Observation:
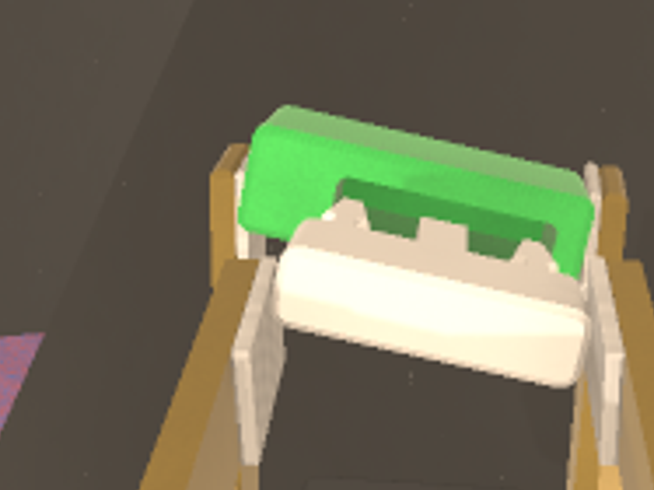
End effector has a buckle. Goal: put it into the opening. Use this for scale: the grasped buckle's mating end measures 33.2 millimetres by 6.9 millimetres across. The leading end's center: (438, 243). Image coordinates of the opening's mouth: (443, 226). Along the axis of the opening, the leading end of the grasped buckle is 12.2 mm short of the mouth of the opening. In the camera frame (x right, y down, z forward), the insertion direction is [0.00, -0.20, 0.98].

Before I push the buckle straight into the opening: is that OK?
Yes. It's lined up and straight, so push it straight in.
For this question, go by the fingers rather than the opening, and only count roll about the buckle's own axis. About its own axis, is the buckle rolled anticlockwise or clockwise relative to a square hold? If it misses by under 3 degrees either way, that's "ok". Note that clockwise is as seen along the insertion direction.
Clockwise
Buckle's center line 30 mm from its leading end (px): (432, 304)
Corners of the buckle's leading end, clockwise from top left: (341, 197), (544, 243), (533, 288), (331, 242)
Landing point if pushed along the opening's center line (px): (440, 223)
